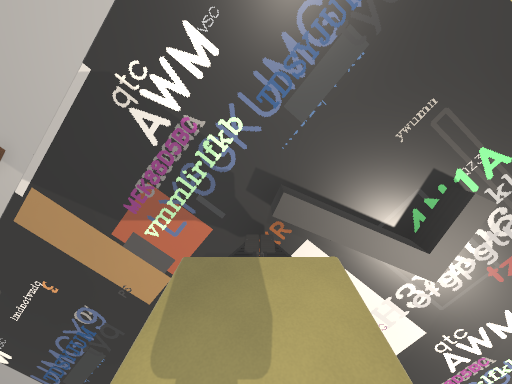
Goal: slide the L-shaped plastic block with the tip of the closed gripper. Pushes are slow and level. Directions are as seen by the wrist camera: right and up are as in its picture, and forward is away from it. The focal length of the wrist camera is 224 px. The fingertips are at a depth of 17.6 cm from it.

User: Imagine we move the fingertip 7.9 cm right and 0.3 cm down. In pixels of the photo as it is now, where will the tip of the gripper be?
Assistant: (360, 244)

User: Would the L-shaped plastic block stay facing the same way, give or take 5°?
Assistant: Yes.

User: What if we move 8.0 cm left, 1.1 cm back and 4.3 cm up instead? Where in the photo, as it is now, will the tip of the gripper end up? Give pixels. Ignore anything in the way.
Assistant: (152, 185)

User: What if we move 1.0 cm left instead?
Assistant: (246, 240)

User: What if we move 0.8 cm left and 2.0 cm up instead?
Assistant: (250, 215)

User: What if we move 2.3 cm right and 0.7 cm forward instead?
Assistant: (287, 238)
